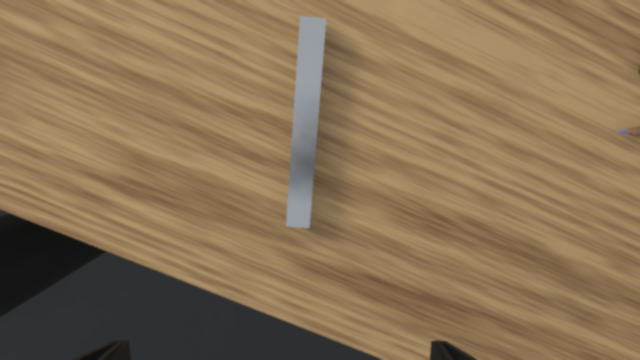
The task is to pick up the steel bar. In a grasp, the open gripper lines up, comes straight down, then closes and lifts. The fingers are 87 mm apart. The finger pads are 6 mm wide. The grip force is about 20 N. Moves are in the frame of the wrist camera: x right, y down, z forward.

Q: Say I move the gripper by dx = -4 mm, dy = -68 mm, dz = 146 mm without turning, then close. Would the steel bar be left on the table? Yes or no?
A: No
